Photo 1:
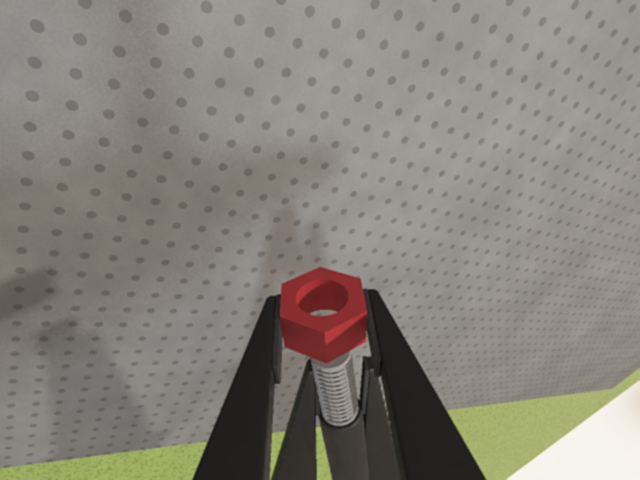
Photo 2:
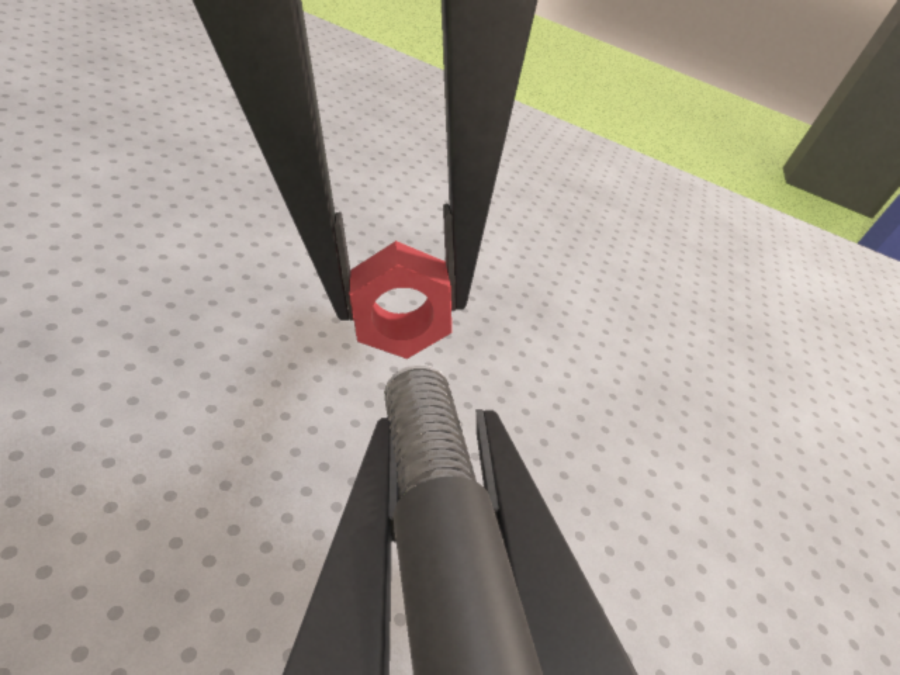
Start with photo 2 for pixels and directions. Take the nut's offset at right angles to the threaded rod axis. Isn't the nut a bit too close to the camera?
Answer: Yes
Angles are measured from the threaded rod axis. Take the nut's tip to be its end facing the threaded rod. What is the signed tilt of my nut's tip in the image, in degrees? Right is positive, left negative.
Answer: -4°
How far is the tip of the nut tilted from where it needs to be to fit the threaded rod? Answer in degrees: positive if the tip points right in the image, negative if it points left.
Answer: -4°
